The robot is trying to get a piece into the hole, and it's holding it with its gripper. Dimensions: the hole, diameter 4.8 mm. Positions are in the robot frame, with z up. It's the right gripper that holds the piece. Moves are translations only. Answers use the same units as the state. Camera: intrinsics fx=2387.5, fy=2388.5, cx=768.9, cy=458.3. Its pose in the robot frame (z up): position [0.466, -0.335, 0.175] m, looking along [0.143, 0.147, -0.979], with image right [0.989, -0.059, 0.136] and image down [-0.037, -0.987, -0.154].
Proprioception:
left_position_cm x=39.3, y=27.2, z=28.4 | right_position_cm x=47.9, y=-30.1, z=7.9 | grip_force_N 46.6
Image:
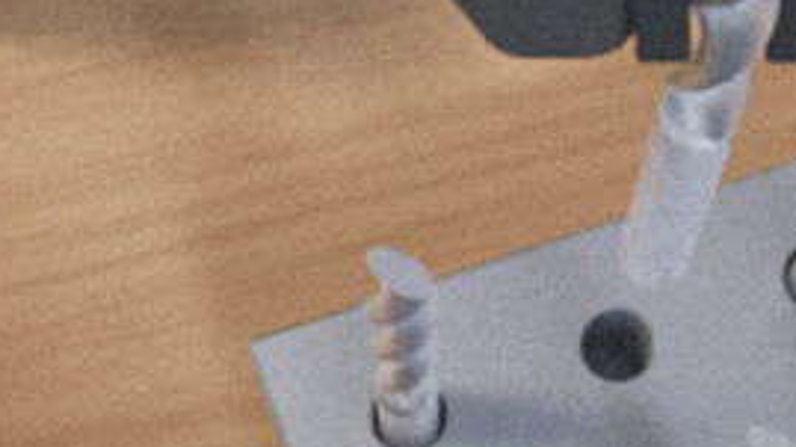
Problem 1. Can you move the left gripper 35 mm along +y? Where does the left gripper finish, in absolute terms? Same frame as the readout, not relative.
x=39.3, y=30.7, z=28.4
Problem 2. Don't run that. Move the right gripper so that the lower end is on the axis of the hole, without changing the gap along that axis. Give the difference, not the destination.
x=0.0, y=0.1, z=0.0
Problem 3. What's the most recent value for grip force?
46.6 N
